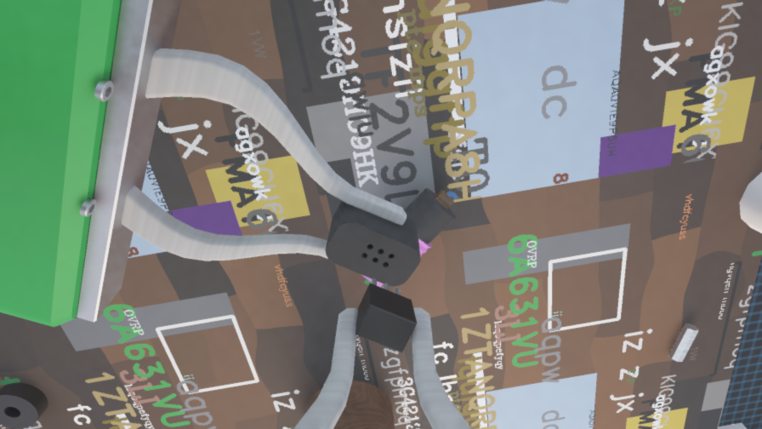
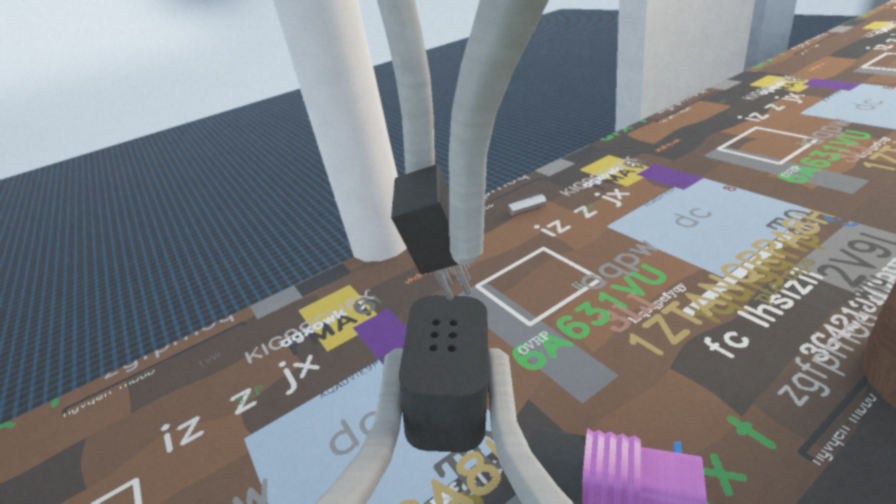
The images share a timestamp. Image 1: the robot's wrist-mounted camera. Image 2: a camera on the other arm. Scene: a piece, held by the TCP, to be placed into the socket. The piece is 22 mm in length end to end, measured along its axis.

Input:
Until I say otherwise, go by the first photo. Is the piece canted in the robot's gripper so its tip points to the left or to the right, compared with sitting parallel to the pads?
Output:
left

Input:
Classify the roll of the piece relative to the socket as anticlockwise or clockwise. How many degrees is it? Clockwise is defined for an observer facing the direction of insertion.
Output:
4° anticlockwise

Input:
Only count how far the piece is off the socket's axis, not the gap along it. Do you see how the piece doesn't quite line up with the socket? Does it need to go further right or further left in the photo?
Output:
It needs to go further left.

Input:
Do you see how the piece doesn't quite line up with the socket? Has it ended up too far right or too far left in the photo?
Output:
It's ended up too far right.

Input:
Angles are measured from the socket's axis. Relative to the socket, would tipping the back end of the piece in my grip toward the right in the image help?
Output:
No

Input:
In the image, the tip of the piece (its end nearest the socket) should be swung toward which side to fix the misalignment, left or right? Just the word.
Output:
right

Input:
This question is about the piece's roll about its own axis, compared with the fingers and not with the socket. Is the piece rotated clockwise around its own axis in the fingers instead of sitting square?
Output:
yes

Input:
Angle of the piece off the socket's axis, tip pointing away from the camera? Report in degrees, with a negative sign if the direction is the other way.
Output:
19

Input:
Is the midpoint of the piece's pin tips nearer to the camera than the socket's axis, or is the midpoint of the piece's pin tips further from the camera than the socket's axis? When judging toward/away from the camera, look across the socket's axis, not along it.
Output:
further

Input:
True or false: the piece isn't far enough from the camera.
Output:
False
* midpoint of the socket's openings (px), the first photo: (378, 256)
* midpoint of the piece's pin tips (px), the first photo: (383, 291)
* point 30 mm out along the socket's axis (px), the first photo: (374, 336)
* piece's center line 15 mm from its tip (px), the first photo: (385, 315)
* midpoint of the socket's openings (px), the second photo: (443, 334)
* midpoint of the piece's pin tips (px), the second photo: (458, 281)
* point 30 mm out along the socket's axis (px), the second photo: (440, 196)
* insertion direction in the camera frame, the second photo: [0.00, 0.83, 0.56]
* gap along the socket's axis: 10.5 mm
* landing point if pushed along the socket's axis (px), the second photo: (458, 323)
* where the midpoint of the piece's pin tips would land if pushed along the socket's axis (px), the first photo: (383, 266)

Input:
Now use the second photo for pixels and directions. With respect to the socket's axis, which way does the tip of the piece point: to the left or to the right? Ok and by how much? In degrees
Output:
19° right
